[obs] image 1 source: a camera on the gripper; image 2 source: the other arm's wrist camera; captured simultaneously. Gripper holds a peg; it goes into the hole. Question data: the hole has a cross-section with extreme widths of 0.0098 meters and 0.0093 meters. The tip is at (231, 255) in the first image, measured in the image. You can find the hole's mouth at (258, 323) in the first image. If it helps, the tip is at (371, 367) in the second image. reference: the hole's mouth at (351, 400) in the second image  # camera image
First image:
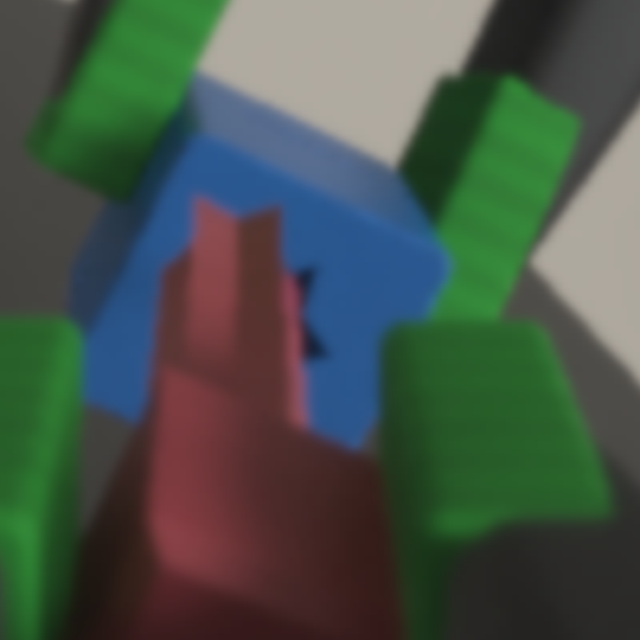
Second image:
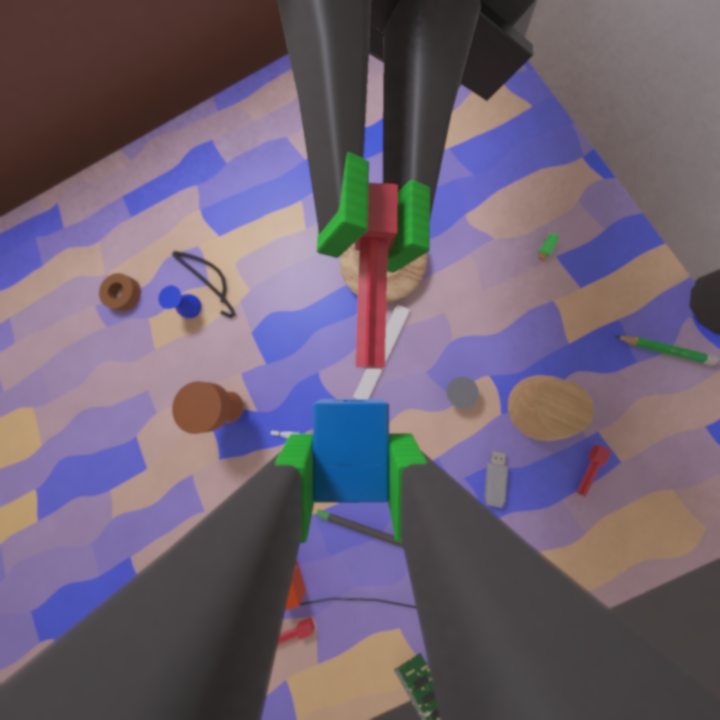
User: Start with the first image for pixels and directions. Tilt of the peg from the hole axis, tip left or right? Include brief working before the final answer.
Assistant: Tip at (231, 255)
30 mm back along its center line: (227, 474)
If it were straight, that would be at (272, 439)
The difference has a component of 51.9 px left
At about 23.02 px/mm, that's 51.9 / 23.02 = 2.3 mm
Its tail end leans asin(2.3 / 30) = 4° that way, so its tip points right
=> Right
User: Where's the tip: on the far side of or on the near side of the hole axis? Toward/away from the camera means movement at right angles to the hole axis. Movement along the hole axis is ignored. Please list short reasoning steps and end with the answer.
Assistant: The first image: tip at (231, 255), hole at (258, 323)
The second image: tip at (371, 367), hole at (351, 400)
Let g be the gap along the axis, d the offset away from the first image's camera, and s the offset to the right in the first image
s ≈ -0.7 mm
In the first image it looks -4.2 mm out along the axis: 0.3 g + 0.95 d + 0.01 s = -4.2
In the second image it looks 8.5 mm out along the axis: 1.0 g + 0.04 d - 0.04 s = 8.5
Solving: g = 8.8 mm, d = -7.2 mm
=> Near side
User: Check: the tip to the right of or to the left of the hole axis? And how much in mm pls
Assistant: 0.7 mm left
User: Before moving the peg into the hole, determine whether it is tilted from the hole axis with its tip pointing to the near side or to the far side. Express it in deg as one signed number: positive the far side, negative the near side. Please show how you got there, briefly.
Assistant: Tip at (231, 255)
30 mm back along its center line: (227, 474)
If it were straight, that would be at (272, 439)
The difference has a component of 23.3 px to the far side
At about 22.13 px/mm, that's 23.3 / 22.13 = 1.1 mm
Its tail end leans asin(1.1 / 30) = 2° that way, so its tip points to the near side
=> -2
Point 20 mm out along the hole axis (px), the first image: (286, 437)
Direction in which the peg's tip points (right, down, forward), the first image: [-0.04, -0.14, 0.99]
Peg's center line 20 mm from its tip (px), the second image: (373, 294)
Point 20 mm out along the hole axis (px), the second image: (351, 328)
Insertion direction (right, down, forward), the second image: [0.00, 1.00, -0.07]
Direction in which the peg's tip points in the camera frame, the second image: [-0.03, 0.99, -0.14]
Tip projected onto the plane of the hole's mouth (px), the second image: (371, 401)
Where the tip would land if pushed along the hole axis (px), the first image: (223, 217)
